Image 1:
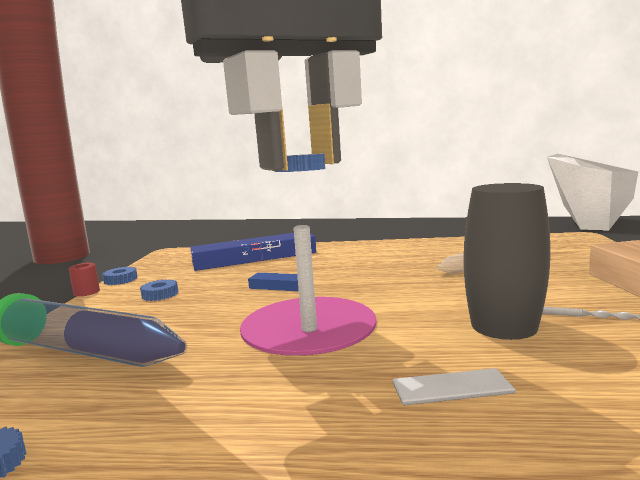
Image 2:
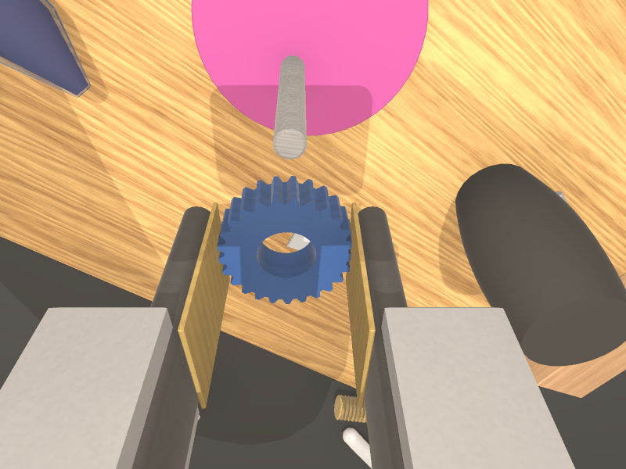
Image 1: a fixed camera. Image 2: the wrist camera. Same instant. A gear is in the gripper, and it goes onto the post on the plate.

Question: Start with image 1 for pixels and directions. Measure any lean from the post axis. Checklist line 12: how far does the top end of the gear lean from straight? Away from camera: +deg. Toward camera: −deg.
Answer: 3°
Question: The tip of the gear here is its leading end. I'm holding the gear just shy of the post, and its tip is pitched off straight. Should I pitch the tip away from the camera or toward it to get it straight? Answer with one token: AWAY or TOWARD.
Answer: AWAY
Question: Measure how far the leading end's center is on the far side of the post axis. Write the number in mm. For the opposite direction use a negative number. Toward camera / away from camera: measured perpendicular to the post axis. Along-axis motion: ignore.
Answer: -3.4
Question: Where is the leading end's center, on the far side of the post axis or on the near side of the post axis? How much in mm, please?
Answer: 3.4 mm to the near side
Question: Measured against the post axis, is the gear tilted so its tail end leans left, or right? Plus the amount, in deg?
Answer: 1° right
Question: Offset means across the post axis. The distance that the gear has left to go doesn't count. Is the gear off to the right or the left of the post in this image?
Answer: The right
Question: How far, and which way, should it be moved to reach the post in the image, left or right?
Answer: 1.4 mm left
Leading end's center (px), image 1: (299, 170)
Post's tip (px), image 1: (301, 226)
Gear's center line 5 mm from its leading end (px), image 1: (299, 160)
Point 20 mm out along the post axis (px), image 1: (298, 189)
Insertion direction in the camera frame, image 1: [0.07, 0.97, 0.23]
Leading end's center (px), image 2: (286, 231)
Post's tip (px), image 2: (289, 146)
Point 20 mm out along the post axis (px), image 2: (288, 189)
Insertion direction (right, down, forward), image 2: [-0.01, -0.63, 0.78]
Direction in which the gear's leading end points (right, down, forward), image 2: [-0.05, -0.60, 0.80]
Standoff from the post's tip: 30.4 mm
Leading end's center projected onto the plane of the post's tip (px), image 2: (289, 158)
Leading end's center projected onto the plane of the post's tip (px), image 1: (304, 227)
